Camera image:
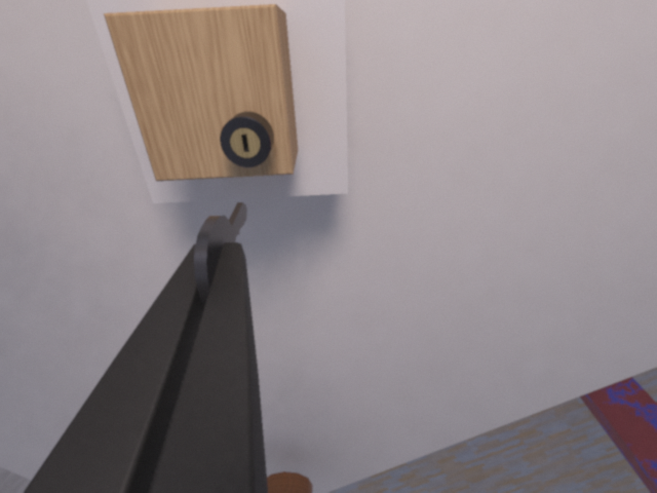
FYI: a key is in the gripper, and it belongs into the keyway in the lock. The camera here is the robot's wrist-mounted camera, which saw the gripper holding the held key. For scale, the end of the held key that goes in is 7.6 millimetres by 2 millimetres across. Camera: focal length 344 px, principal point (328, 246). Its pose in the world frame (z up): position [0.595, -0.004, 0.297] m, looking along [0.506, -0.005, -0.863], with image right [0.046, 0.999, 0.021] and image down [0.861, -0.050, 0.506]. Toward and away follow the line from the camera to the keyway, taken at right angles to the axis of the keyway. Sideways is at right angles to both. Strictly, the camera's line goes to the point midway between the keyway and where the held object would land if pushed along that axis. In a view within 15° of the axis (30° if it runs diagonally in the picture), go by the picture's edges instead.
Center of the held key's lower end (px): (243, 208)
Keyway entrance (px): (245, 143)
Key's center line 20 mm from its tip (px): (230, 237)
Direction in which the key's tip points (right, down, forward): [0.00, -0.55, 0.83]
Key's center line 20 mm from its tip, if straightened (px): (231, 234)
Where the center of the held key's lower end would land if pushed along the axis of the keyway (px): (263, 165)
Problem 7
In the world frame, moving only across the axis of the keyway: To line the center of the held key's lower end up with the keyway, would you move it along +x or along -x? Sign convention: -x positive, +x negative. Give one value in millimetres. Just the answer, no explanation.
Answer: 11.1
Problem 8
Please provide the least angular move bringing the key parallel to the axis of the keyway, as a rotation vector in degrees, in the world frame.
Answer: [-1, -3, 0]
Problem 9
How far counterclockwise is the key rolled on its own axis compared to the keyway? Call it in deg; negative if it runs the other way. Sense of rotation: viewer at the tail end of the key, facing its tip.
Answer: -1
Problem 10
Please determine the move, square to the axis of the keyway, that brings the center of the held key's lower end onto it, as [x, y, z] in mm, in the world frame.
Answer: [-11.1, -7.0, 0.0]
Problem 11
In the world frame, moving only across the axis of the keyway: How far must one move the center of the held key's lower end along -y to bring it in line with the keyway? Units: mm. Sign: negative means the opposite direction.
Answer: 7.0
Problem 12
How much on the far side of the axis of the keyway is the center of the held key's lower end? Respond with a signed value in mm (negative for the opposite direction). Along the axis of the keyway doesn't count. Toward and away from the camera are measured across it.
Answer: 4.5
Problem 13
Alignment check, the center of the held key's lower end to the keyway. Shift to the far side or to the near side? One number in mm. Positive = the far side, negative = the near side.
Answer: -4.5
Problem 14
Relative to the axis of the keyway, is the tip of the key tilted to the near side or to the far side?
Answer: Near side
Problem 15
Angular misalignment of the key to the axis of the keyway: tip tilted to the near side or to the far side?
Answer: Near side
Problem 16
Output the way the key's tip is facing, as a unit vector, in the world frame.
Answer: [-0.05, 0.03, -1.00]
